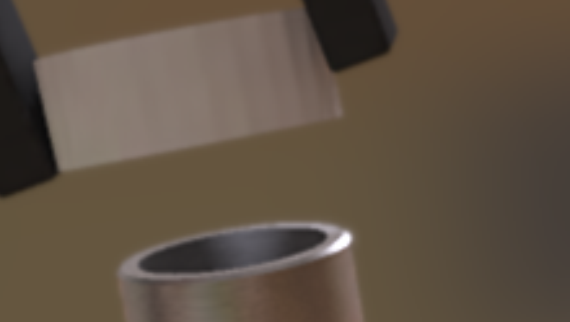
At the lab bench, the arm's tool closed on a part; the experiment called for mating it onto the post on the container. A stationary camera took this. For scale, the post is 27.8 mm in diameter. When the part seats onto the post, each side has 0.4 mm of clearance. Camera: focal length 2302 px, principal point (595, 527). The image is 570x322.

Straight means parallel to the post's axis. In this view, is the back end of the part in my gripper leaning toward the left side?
Yes

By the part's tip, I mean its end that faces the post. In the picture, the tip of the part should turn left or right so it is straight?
left

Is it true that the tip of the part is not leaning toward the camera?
No

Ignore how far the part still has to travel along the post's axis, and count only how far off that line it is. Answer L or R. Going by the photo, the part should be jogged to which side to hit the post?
R
